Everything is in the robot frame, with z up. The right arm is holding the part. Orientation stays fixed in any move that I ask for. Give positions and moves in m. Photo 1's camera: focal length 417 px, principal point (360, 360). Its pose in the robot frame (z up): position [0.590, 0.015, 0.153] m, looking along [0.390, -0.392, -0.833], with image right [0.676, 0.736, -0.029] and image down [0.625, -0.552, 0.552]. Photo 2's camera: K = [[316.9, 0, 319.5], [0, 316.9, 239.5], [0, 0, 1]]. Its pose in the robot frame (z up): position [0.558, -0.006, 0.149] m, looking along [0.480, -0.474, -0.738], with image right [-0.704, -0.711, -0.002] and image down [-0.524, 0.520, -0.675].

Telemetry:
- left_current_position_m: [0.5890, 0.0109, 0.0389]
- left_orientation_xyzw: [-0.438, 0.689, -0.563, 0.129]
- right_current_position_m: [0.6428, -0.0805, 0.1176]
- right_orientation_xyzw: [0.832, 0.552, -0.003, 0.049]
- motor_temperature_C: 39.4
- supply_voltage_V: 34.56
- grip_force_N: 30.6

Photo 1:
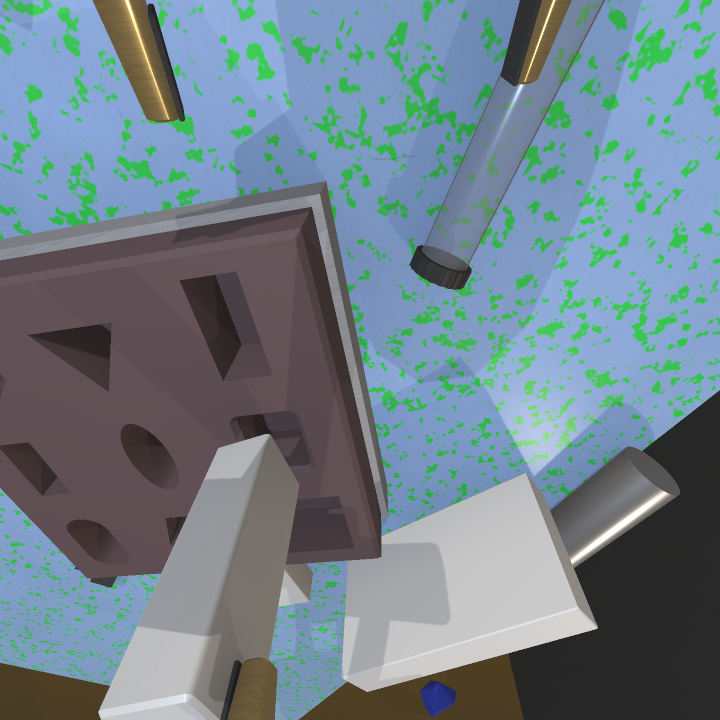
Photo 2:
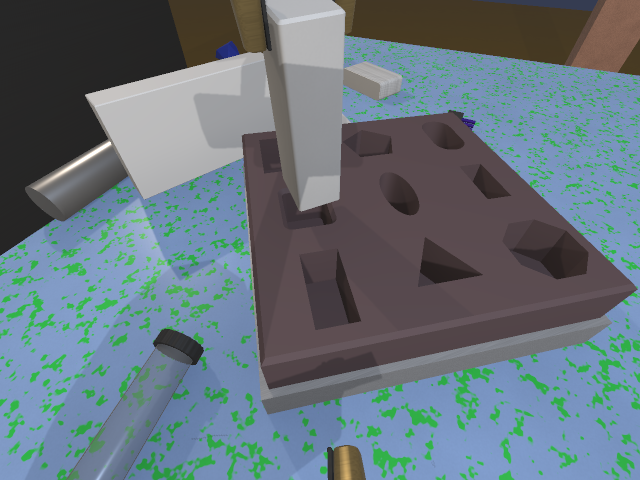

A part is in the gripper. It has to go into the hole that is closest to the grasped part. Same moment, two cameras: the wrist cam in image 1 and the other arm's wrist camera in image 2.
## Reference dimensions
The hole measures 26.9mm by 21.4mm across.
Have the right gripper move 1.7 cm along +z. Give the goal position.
[0.6428, -0.0805, 0.1346]
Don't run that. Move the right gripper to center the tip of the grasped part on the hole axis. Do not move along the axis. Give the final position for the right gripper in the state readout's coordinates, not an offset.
[0.6453, -0.0794, 0.1176]
